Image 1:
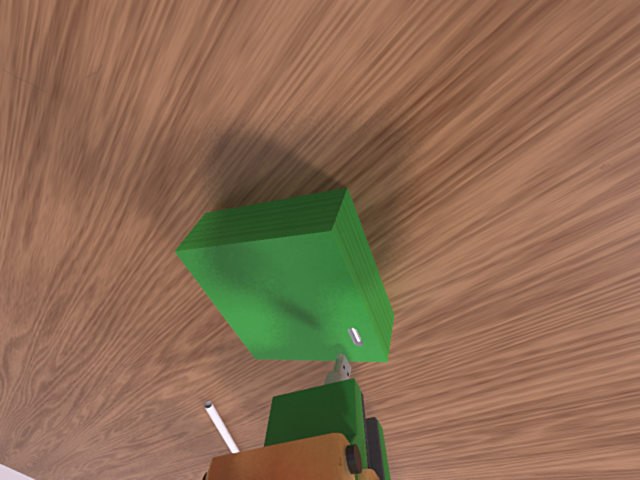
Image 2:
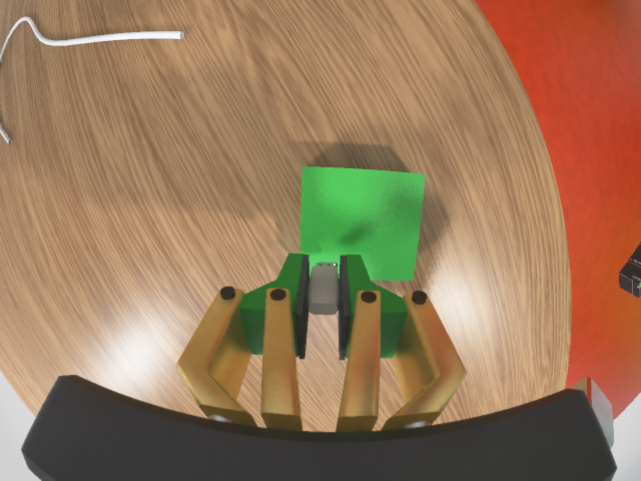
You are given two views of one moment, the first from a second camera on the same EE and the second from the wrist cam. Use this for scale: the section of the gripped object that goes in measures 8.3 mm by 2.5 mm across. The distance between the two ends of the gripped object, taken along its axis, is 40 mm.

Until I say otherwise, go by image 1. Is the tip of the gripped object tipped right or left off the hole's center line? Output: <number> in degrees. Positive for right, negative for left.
0
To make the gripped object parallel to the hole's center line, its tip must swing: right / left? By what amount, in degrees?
0°
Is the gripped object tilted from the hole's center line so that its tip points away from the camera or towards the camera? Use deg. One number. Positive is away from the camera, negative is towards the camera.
0
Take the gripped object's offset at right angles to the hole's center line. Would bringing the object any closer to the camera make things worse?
No
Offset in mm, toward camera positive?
-3 mm
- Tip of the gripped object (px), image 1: [344, 360]
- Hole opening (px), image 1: [355, 337]
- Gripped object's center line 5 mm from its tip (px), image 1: [340, 375]
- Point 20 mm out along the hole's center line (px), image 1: [342, 397]
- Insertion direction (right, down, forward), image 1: [0.25, -0.64, 0.72]
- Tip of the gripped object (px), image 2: [324, 265]
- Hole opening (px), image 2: [328, 265]
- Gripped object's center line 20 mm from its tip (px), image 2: [324, 283]
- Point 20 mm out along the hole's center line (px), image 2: [328, 282]
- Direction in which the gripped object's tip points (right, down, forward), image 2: [0.03, -0.25, 0.97]
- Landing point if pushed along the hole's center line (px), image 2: [324, 259]
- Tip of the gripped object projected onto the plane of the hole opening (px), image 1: [349, 340]
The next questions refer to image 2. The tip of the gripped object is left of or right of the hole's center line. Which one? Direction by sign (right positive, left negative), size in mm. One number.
-2
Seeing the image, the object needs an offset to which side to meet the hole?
The right
